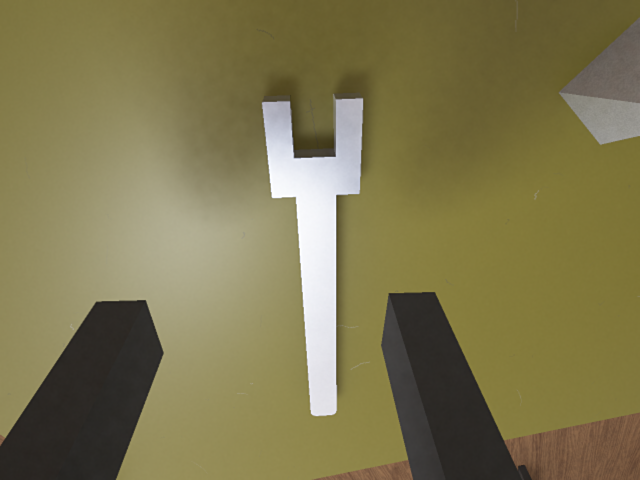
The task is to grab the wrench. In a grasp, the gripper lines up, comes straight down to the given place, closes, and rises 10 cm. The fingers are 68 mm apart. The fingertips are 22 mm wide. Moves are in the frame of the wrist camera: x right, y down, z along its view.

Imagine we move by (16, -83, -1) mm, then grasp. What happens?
The fingers miss it, and close on air.

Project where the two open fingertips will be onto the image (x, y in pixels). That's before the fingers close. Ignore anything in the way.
(210, 44) and (439, 45)

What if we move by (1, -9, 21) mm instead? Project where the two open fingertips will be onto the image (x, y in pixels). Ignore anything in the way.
(184, 287) and (376, 282)
